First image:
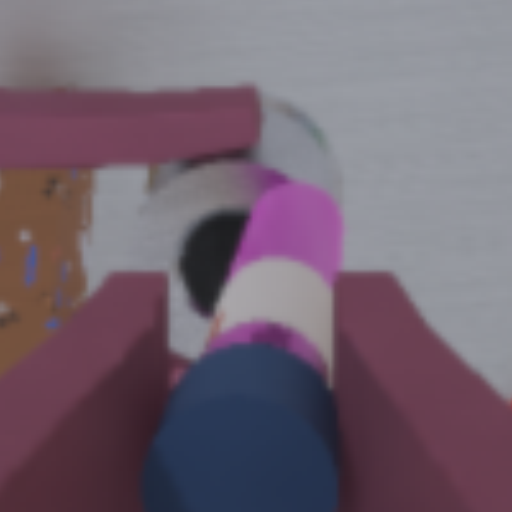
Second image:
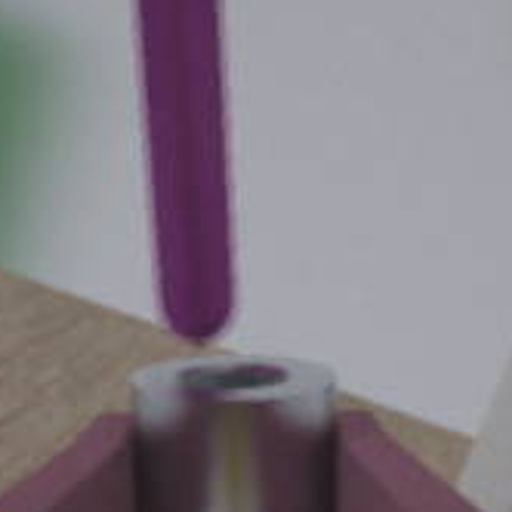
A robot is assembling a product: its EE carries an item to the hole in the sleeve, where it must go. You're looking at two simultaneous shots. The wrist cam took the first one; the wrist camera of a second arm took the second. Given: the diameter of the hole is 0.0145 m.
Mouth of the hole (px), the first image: (233, 266)
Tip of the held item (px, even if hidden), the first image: (298, 220)
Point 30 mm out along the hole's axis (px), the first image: (224, 328)
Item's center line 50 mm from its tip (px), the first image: (278, 313)
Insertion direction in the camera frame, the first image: [0.02, -0.29, 0.96]
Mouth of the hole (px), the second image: (233, 375)
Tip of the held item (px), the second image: (199, 344)
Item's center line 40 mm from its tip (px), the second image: (181, 47)
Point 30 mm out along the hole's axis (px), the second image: (229, 145)
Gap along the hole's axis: 2.4 mm
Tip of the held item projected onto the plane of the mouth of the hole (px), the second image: (200, 361)
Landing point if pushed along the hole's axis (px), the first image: (298, 216)
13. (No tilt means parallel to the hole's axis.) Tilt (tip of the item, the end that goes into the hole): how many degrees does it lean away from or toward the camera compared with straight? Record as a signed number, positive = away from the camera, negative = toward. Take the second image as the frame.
2.0°
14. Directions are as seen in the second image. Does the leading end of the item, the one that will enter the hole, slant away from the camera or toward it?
away
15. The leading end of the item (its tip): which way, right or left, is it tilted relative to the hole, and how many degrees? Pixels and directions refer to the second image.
Right, 2.0°
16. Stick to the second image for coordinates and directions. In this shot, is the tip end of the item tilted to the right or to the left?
It's tilted to the right.
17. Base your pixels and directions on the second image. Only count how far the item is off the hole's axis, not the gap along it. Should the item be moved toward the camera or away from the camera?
toward the camera
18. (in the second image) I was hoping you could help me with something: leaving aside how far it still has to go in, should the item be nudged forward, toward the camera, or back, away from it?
forward
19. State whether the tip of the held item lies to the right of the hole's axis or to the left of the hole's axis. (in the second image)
Left
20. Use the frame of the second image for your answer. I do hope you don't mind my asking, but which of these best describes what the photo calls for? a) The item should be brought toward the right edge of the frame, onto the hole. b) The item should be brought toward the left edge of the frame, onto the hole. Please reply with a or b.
a
